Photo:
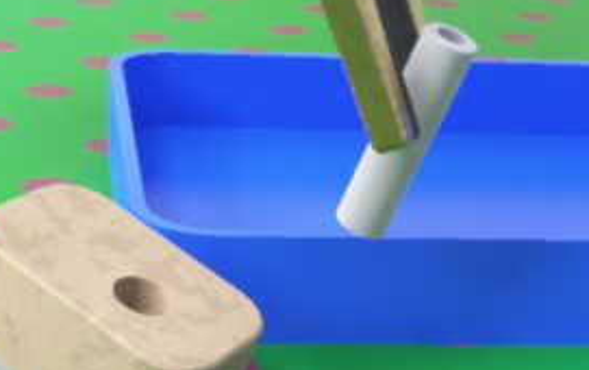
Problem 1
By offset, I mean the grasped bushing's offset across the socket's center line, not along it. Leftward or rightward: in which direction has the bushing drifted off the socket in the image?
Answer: Rightward

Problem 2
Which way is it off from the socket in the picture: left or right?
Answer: Right

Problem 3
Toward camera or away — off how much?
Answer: 24.8 mm away from the camera.

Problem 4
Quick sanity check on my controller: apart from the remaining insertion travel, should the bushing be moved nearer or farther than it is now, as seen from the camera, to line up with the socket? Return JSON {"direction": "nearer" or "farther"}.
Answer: {"direction": "nearer"}

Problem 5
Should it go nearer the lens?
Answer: Yes
